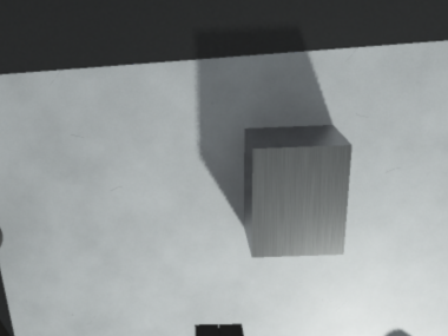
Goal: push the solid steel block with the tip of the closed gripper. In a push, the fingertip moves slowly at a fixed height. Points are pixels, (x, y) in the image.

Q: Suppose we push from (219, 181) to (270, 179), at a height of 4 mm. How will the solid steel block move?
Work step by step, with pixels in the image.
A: In the image, it goes mostly right.
The center of mass is at (293, 190). Projected to the push's height, it's at (288, 180).
The push's line passes through the center of mass.
Pushing right, through the center of mass, slides it with almost no turn.
Answer: It slides along with almost no turn.
